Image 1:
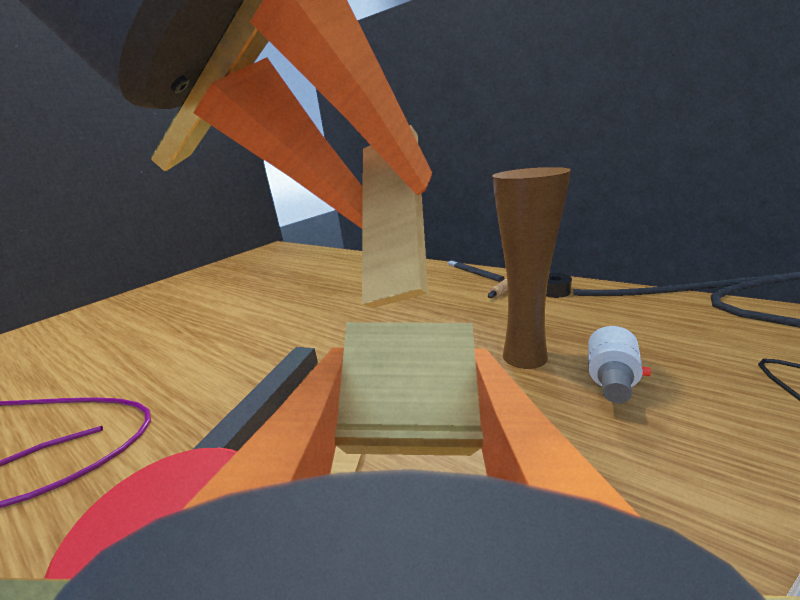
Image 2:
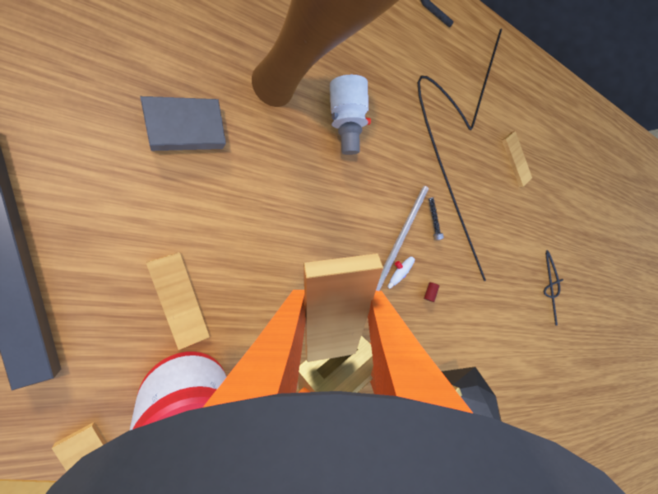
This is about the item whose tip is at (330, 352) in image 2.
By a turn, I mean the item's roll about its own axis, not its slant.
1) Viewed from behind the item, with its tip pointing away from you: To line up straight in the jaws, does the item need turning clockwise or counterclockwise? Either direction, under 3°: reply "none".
Clockwise
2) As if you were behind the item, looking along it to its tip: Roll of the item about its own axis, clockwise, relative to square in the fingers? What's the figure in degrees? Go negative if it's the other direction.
-12
